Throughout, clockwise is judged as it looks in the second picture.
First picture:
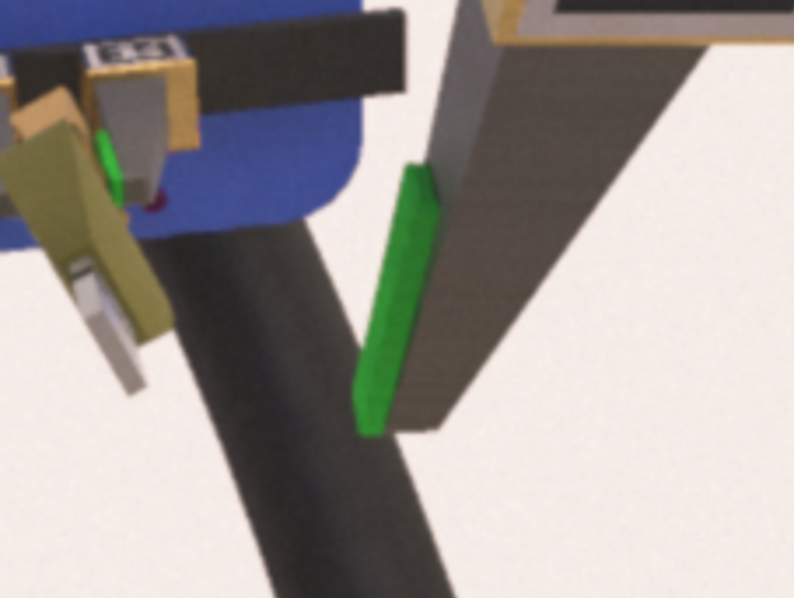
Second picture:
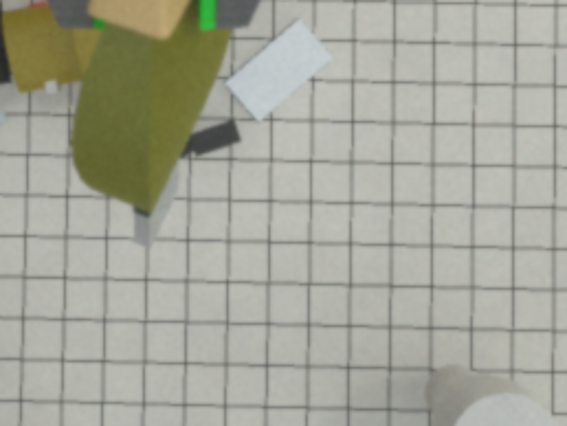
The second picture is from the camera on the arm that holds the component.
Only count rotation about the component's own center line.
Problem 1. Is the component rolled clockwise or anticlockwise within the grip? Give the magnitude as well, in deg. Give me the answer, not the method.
24° clockwise
